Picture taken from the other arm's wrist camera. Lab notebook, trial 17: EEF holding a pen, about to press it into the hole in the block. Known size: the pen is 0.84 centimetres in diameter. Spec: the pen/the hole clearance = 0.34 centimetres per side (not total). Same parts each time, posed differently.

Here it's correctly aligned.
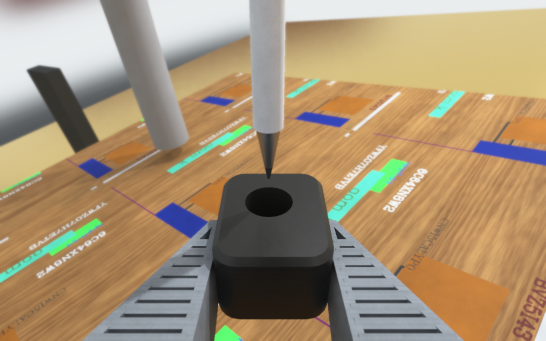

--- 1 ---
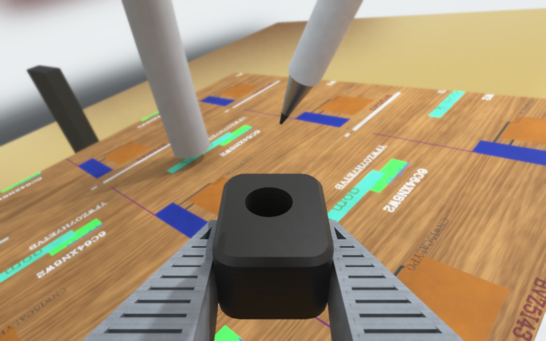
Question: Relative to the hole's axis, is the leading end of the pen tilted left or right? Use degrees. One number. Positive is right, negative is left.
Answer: -18

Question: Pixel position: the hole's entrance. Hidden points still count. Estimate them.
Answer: [268, 201]

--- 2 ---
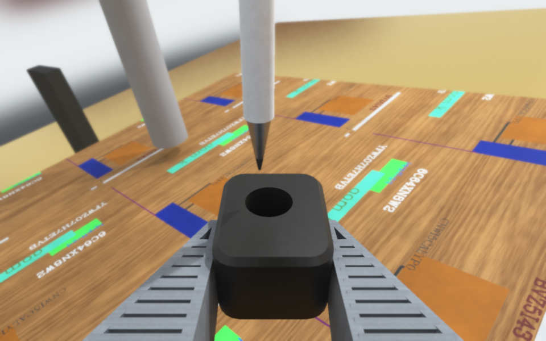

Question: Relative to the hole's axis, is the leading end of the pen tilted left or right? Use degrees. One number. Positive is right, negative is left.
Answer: 0

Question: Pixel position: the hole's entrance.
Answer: [268, 201]

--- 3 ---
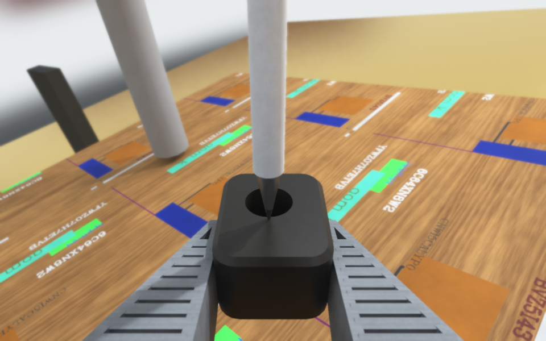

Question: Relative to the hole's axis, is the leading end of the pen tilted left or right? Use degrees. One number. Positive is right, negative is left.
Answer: 0

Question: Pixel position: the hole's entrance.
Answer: [268, 201]

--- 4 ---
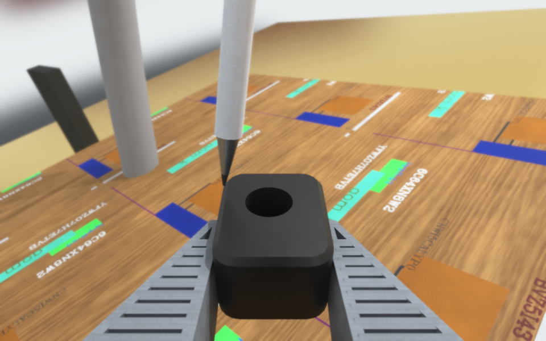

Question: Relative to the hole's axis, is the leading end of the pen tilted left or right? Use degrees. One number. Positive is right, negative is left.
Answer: -8

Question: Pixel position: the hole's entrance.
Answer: [268, 201]

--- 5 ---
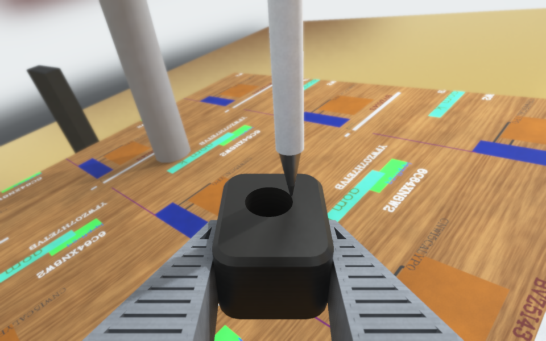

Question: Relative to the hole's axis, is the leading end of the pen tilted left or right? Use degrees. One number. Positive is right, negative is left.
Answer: 3

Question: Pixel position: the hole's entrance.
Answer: [268, 201]

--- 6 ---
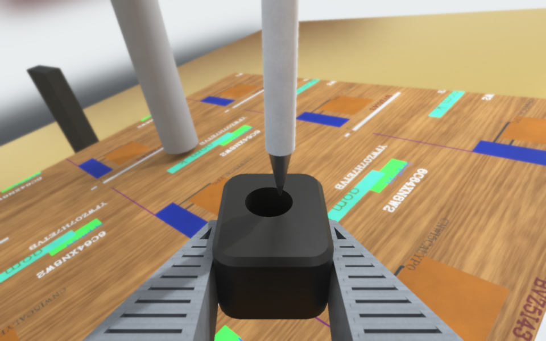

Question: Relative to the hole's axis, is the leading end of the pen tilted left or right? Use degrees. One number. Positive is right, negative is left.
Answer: 1

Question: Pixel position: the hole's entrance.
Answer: [268, 201]

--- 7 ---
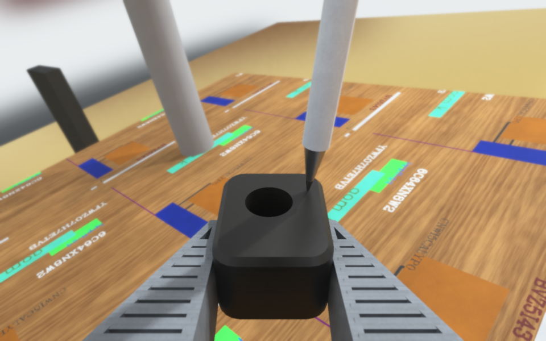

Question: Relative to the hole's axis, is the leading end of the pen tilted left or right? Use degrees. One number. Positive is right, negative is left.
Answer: -5

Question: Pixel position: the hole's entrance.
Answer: [268, 201]
